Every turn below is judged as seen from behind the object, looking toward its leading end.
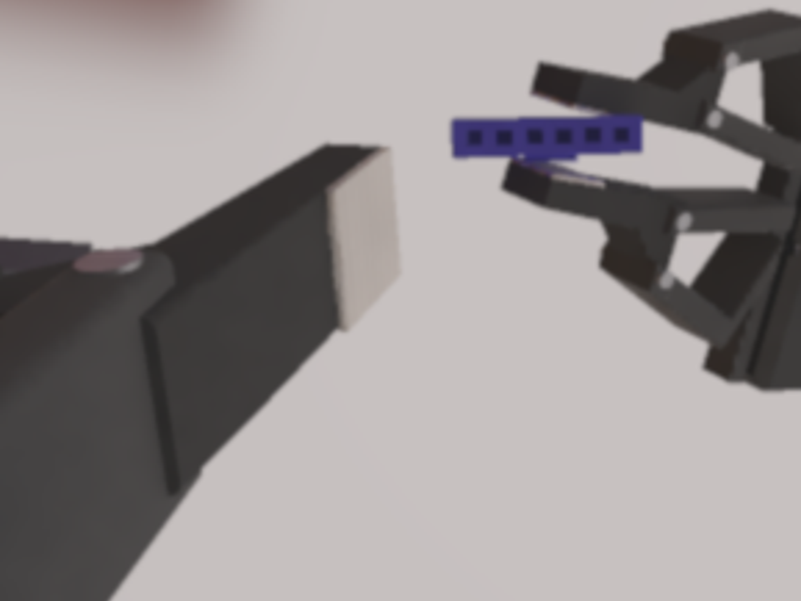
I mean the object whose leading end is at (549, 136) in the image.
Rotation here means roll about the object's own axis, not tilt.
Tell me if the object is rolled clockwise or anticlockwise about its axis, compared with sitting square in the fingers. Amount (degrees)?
17° clockwise
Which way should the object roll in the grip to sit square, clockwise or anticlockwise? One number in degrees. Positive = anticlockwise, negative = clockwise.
+17
